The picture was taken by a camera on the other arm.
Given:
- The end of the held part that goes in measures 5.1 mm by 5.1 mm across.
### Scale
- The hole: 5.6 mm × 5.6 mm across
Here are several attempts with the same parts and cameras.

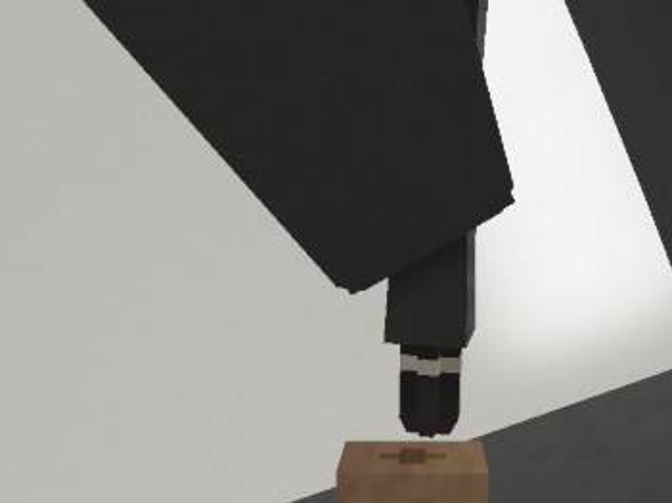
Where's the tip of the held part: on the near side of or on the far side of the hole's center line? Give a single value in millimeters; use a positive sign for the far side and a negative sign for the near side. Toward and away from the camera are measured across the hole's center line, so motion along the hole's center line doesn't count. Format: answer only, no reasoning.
+1.6

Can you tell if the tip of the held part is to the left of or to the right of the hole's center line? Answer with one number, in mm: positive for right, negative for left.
+1.3

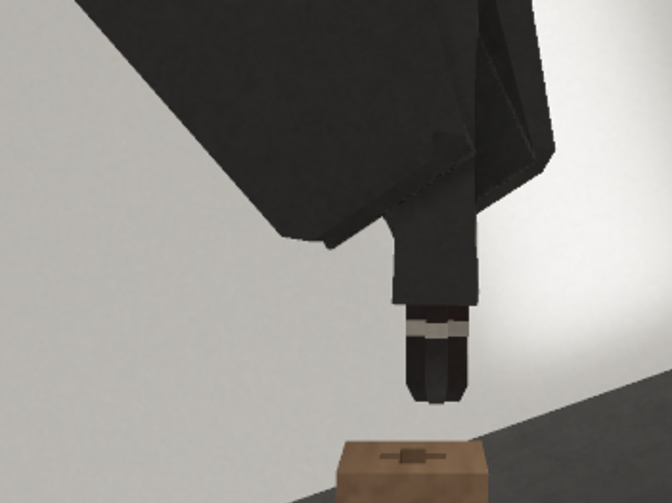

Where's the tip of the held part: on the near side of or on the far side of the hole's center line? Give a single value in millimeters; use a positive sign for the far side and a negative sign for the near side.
-0.3

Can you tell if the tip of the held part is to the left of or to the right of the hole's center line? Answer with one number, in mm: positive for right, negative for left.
+2.0

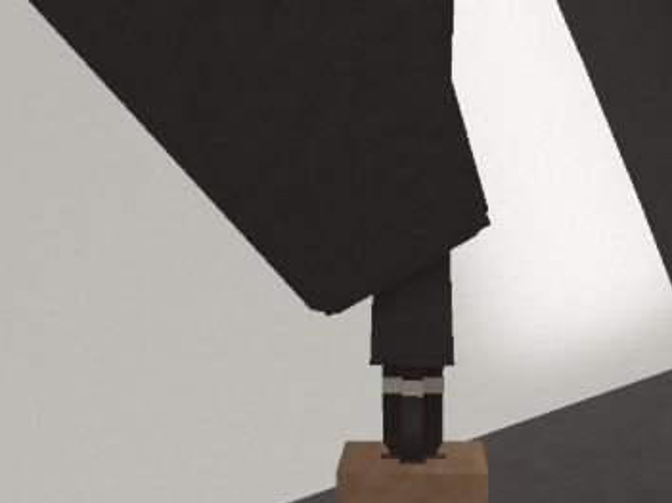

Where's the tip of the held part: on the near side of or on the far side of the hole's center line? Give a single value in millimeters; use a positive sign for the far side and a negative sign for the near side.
0.0

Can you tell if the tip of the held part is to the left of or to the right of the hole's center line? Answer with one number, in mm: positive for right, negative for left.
0.0
